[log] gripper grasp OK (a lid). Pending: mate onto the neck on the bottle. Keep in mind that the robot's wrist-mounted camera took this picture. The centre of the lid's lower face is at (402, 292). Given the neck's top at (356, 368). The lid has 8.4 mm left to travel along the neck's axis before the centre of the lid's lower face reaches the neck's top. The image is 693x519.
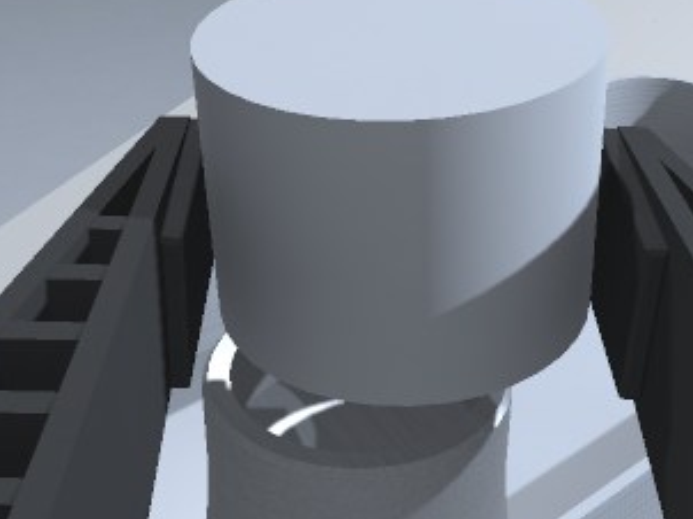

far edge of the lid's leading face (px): (401, 202)
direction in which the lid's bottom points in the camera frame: [0.05, 0.85, 0.52]
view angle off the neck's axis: 53 degrees
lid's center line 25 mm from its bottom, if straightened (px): (408, 72)
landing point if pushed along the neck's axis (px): (401, 356)

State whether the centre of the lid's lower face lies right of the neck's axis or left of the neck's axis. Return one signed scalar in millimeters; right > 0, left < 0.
4.8

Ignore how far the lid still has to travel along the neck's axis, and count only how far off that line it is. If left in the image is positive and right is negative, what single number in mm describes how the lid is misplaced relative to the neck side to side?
-4.8 mm

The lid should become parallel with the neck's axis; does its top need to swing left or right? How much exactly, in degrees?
right, 2 degrees

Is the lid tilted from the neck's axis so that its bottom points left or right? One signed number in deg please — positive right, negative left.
2

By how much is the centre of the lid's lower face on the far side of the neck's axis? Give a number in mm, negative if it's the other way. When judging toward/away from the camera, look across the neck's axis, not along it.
2.2

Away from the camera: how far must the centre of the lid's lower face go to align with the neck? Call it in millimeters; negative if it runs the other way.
-2.2
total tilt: 2 degrees
